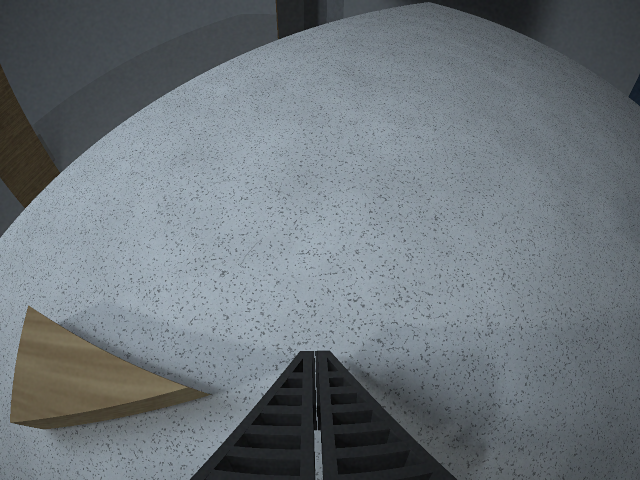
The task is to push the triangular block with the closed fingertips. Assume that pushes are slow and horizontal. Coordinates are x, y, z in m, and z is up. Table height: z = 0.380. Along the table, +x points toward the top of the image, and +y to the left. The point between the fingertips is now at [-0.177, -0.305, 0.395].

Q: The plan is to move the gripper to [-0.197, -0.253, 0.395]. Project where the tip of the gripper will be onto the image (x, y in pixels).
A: [176, 404]

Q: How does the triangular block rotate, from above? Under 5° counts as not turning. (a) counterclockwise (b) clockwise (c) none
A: c

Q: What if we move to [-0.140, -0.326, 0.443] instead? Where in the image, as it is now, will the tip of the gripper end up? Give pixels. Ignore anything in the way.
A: [390, 195]

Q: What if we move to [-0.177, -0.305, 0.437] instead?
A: [314, 331]

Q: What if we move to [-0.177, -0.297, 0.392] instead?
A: [293, 365]

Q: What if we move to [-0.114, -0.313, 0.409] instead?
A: [334, 206]
